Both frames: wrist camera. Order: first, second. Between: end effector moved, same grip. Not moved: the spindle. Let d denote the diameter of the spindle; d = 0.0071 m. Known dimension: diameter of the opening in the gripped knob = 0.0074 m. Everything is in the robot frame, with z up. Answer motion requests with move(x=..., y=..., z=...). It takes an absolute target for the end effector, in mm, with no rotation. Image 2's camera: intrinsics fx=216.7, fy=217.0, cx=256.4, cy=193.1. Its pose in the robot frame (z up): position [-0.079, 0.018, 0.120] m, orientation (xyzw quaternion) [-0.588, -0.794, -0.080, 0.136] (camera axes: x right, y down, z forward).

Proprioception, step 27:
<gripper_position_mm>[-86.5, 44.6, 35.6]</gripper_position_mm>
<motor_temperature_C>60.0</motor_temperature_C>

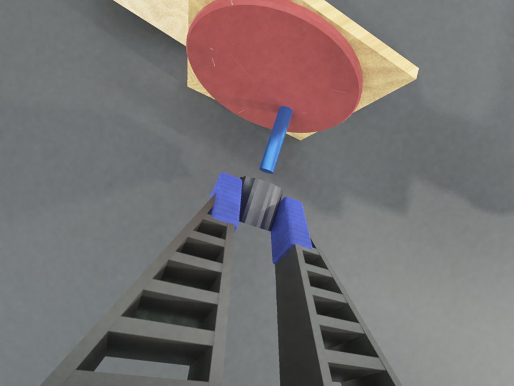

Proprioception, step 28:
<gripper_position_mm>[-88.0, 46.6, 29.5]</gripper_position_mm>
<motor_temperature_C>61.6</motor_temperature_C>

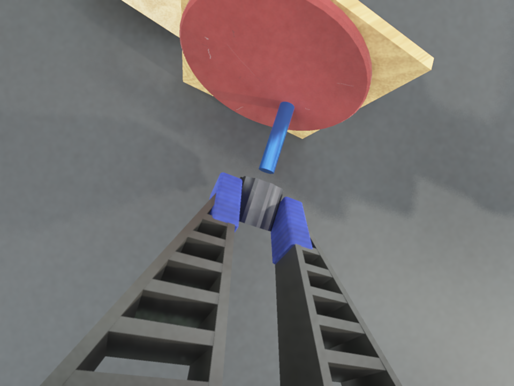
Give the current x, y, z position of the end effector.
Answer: [-88.0, 46.6, 29.5]

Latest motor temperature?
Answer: 61.6 C
